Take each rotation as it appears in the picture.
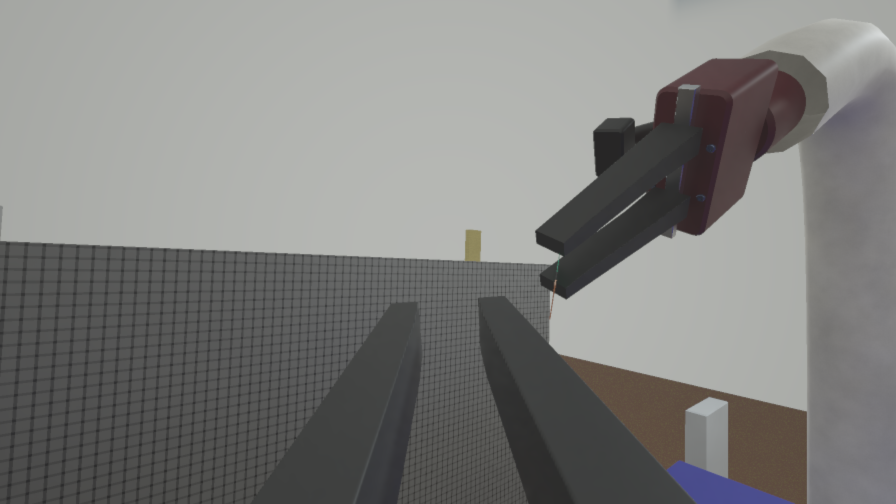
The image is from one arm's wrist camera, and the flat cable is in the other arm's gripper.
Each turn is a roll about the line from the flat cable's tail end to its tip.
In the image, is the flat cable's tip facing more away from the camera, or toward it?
Toward
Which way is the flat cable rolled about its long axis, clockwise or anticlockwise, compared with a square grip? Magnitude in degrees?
Clockwise, 9 degrees
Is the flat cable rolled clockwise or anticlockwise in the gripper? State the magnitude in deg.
Clockwise, 9 degrees
